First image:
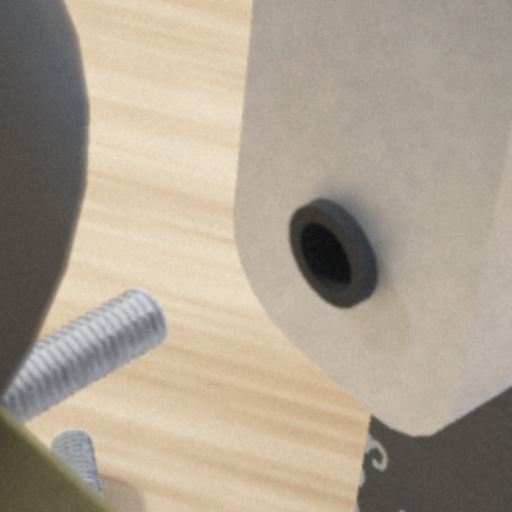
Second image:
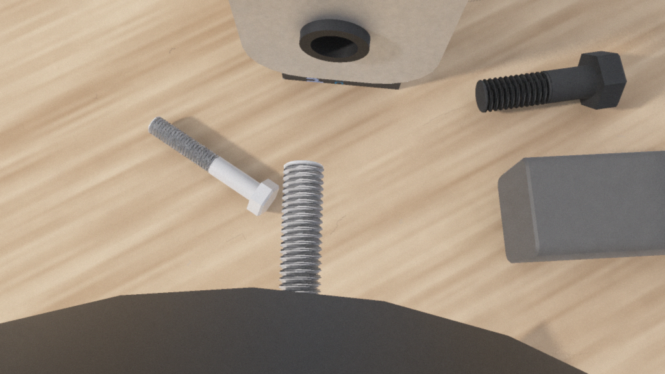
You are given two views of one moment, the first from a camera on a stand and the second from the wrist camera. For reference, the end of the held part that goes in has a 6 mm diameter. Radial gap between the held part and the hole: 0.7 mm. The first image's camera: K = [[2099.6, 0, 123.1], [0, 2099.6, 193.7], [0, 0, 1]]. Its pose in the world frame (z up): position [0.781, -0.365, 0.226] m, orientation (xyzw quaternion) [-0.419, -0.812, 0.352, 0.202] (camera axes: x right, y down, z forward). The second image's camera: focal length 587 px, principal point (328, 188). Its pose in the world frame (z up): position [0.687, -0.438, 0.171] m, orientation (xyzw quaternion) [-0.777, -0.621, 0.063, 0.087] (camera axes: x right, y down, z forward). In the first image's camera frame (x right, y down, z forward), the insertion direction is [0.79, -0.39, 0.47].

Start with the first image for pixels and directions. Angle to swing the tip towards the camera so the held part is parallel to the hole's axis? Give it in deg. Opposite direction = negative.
4.5

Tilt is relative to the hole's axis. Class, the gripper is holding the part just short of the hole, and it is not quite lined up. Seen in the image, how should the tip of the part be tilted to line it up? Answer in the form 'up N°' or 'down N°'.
down 1.8°

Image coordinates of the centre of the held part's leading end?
(147, 314)

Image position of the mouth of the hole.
(325, 257)

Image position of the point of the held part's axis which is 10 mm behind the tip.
(64, 362)

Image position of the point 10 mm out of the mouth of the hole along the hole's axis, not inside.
(245, 300)

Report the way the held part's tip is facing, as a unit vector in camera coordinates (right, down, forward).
[0.75, -0.39, 0.54]

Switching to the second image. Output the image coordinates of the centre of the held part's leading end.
(303, 166)

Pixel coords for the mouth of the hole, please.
(334, 47)

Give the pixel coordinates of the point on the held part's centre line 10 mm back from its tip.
(301, 234)

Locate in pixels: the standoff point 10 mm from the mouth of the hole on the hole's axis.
(328, 108)

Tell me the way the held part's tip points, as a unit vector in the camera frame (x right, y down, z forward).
[0.02, -0.97, 0.26]

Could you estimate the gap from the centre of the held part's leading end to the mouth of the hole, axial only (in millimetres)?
20

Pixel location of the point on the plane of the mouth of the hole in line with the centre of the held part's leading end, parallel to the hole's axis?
(316, 41)

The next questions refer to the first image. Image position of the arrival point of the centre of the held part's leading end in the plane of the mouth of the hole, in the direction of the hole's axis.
(308, 230)
